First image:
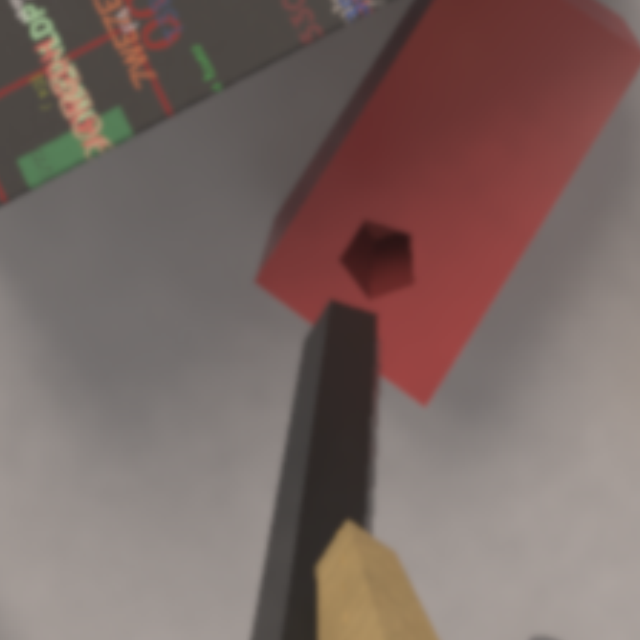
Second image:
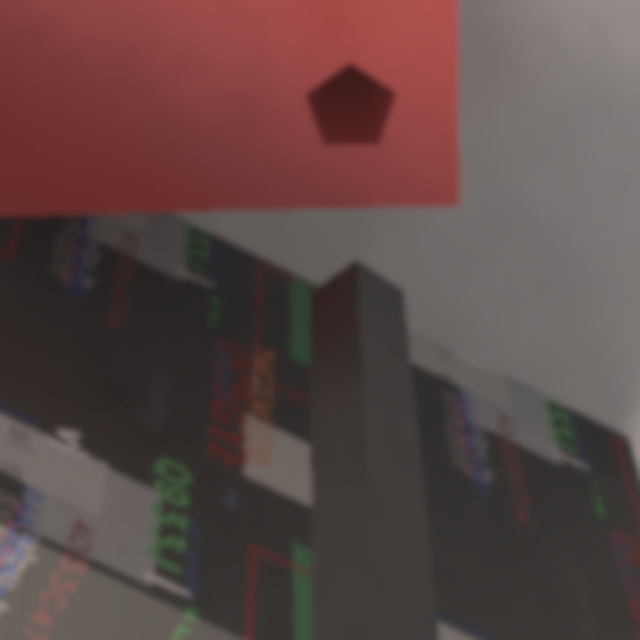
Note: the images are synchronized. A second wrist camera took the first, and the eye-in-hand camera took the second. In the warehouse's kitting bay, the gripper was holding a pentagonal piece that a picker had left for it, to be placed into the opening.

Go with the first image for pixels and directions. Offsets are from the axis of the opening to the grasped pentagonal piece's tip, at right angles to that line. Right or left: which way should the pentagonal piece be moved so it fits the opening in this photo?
right
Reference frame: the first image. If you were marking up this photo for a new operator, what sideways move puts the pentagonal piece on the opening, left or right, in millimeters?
Right, 3.2 mm
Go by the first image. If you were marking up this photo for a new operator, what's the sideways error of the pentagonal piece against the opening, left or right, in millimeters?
Left, 3.2 mm
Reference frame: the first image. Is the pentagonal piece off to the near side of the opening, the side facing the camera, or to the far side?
near
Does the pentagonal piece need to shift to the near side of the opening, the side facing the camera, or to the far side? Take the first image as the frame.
far
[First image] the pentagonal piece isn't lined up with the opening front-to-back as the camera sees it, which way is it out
forward, toward the camera
